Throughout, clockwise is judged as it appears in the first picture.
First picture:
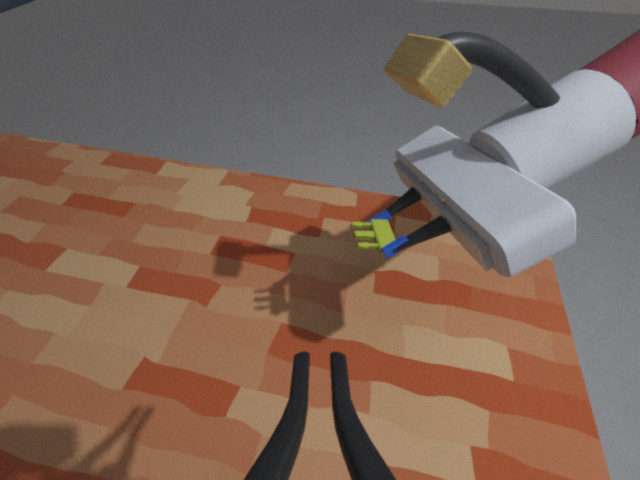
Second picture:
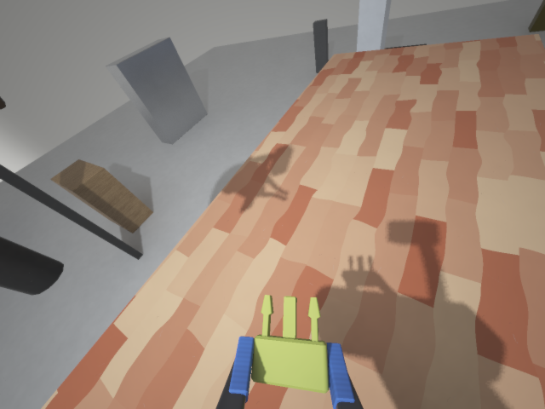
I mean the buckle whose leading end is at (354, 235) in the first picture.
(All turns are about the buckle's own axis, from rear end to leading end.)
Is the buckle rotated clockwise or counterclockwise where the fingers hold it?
Clockwise

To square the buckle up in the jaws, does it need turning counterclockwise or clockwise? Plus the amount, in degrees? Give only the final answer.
15 degrees counterclockwise
